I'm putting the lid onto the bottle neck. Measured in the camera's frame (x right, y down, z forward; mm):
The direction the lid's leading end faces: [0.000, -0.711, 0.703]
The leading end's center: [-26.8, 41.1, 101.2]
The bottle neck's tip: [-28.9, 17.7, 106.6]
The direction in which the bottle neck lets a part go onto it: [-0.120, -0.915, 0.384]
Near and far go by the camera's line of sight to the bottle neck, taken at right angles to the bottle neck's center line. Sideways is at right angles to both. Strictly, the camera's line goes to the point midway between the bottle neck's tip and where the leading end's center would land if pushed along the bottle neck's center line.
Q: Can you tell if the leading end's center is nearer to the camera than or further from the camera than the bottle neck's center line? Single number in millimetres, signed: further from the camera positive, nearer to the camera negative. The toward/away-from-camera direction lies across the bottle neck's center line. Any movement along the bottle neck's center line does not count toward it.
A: 4.1

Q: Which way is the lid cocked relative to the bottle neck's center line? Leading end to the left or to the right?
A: Right

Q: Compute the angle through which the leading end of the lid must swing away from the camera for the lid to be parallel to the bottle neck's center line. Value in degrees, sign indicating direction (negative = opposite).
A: -20.0
